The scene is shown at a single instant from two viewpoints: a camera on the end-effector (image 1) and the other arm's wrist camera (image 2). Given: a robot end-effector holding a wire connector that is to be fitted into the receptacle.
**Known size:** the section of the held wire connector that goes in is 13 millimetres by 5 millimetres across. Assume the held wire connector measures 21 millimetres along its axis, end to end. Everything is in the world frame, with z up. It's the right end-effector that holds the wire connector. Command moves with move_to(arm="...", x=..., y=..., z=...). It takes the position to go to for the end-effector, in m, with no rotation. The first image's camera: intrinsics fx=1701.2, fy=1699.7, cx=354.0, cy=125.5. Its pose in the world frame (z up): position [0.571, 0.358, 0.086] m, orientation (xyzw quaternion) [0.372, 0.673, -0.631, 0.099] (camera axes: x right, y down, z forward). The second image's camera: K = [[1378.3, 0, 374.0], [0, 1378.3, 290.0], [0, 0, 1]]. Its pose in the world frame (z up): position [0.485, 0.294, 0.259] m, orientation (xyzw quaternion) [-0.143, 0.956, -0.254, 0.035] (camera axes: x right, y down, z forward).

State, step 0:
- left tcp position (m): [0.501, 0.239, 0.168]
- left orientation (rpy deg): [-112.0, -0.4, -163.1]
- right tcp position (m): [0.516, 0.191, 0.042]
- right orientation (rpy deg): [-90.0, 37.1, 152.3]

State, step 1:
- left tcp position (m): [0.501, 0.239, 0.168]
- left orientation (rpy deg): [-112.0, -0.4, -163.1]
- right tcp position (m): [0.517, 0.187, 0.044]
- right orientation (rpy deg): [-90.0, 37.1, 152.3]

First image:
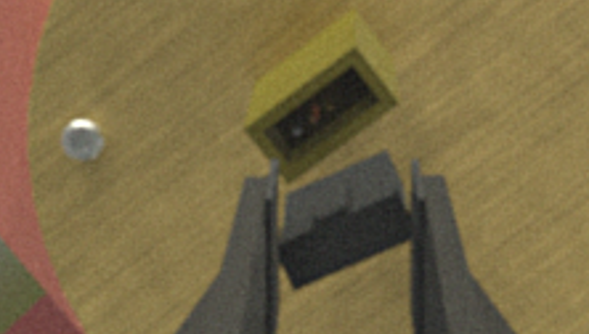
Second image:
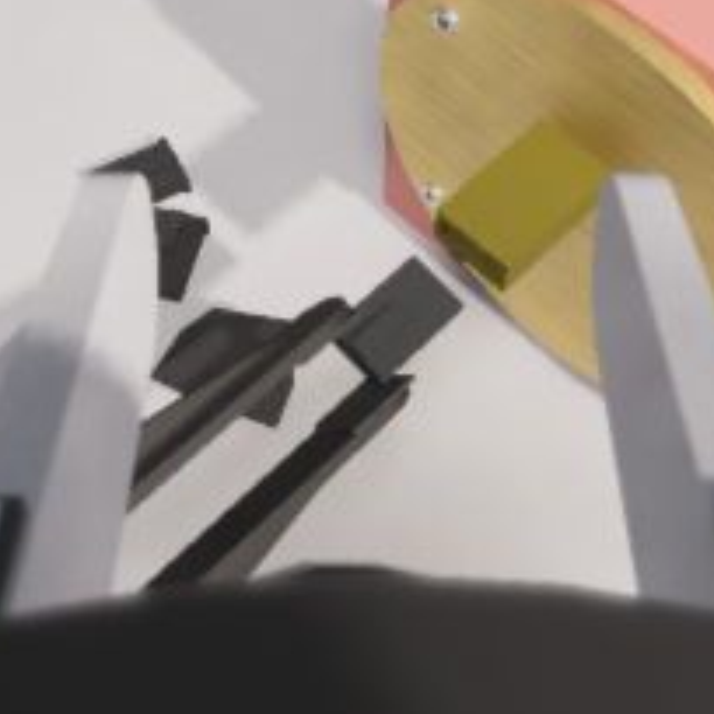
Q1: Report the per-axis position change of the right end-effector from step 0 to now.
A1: [0.001, -0.004, 0.002]
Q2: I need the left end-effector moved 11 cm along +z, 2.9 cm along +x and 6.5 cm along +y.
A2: move_to(arm="left", x=0.530, y=0.304, z=0.278)
